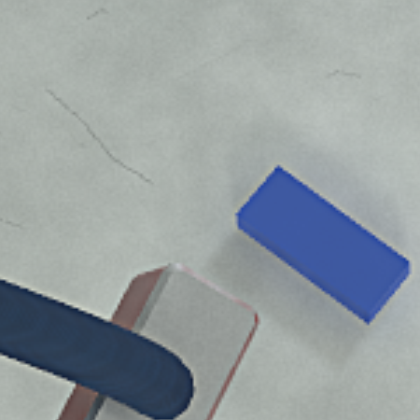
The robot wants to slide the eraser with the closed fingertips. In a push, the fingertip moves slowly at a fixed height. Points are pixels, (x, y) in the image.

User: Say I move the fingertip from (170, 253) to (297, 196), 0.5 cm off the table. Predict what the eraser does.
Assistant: It slides, and turns clockwise by about 30° (seen from above).
